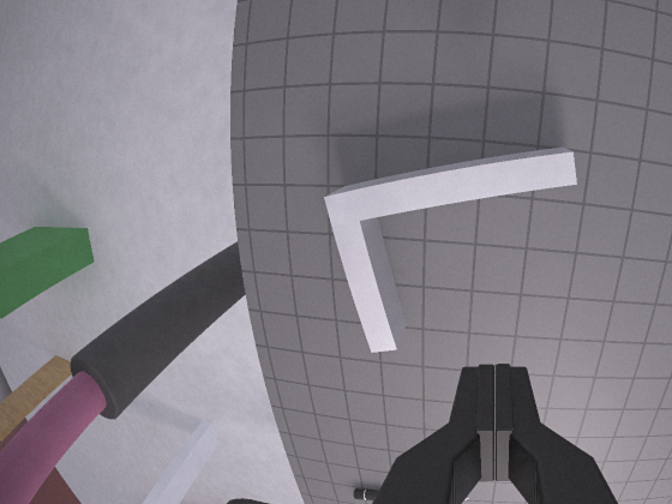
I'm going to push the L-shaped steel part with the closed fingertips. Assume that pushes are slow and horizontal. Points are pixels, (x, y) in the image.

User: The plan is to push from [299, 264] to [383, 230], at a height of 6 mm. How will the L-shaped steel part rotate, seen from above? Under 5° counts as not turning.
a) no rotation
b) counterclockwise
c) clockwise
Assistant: a
